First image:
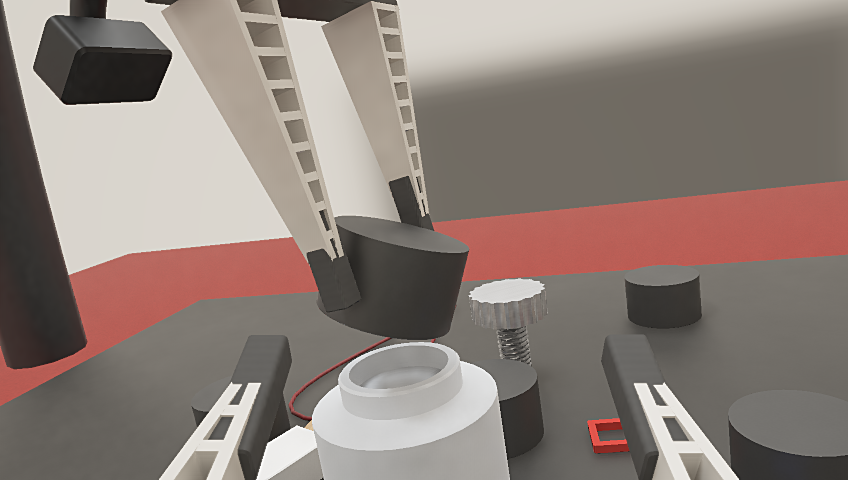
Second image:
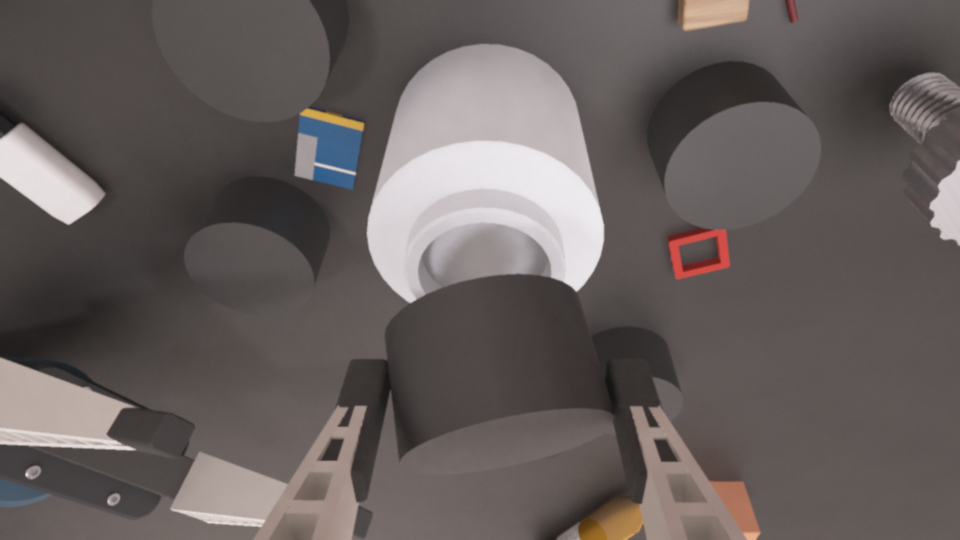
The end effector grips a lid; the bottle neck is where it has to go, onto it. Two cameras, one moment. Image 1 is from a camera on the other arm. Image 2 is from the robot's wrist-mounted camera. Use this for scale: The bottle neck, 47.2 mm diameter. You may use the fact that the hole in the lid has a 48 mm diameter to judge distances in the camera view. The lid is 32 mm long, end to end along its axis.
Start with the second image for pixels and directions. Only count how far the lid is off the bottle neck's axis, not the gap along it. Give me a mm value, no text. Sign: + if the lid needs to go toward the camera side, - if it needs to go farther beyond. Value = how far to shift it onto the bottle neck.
-2.5
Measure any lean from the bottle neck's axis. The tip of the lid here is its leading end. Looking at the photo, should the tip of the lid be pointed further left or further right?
It should be pointed further right.
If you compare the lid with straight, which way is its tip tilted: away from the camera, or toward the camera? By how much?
Toward the camera, 18 degrees
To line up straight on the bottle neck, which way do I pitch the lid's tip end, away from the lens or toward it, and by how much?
Away from the lens, 18°
